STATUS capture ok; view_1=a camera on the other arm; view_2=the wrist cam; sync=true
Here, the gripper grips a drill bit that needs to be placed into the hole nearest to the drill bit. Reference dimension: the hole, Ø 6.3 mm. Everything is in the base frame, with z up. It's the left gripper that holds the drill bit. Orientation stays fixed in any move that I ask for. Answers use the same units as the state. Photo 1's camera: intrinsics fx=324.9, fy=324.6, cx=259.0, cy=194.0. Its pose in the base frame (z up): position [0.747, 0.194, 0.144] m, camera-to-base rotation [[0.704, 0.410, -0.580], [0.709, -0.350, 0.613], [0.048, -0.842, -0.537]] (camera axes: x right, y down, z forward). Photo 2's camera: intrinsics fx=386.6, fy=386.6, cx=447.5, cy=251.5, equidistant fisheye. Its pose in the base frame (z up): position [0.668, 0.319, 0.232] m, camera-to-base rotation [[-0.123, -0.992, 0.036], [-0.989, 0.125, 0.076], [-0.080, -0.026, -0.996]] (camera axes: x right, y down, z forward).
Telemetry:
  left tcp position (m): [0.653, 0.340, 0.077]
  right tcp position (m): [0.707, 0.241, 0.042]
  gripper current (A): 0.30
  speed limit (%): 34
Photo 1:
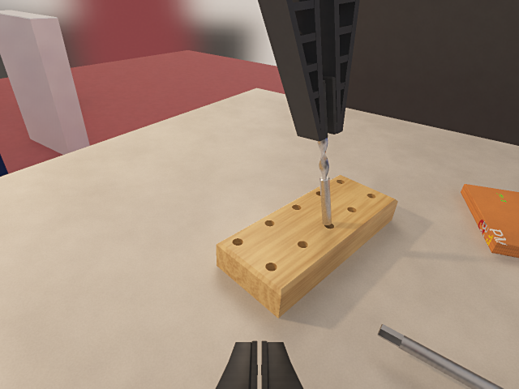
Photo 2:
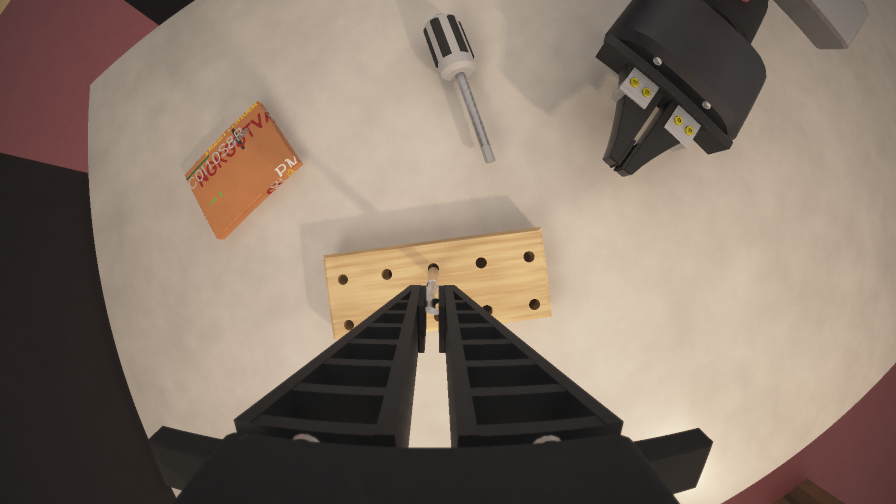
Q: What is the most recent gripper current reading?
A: 0.30 A
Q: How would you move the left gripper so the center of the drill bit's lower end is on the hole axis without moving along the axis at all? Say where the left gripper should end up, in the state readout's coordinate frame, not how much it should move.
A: [0.655, 0.340, 0.077]
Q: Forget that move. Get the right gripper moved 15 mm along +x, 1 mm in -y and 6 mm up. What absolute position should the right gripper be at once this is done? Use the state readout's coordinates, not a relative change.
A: [0.722, 0.240, 0.048]
